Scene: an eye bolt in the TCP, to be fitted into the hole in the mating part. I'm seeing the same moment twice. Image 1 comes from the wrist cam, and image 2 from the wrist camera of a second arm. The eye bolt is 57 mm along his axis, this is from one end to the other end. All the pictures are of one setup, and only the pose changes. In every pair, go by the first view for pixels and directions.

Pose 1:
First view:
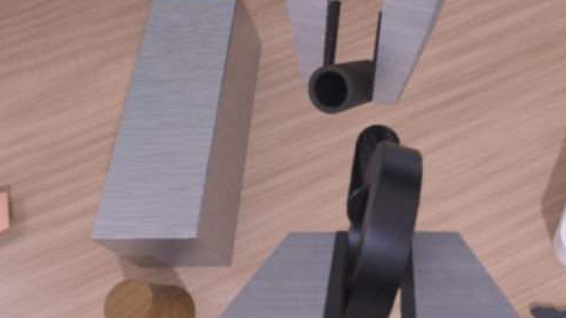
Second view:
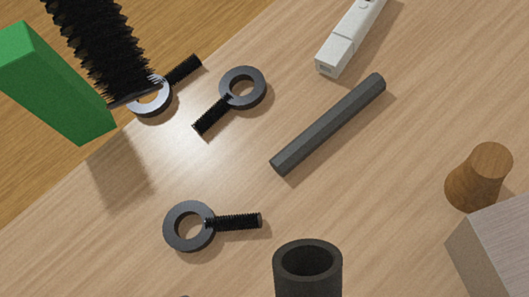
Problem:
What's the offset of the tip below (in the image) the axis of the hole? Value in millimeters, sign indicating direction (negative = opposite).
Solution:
16.8
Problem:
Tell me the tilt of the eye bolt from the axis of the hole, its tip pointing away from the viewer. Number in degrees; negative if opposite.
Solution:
14.3
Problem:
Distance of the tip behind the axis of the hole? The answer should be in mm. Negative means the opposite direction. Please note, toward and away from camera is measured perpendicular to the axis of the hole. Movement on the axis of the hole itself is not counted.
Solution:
-20.9
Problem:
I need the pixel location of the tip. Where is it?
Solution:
[377, 144]
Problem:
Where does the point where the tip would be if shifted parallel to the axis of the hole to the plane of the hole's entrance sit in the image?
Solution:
[416, 122]

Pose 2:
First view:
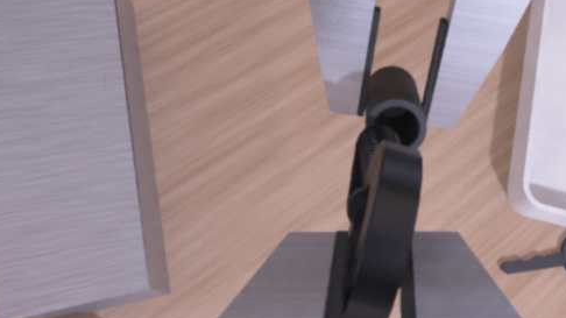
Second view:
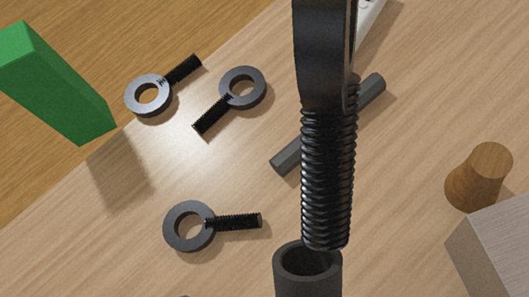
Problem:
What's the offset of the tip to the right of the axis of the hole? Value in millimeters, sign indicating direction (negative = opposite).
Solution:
-4.3
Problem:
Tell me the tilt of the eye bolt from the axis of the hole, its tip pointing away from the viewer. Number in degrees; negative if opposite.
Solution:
1.5
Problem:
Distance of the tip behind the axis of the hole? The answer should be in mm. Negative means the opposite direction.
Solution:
2.5
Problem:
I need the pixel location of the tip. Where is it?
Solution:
[377, 144]
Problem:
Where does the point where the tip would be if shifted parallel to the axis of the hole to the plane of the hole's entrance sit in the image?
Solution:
[377, 140]
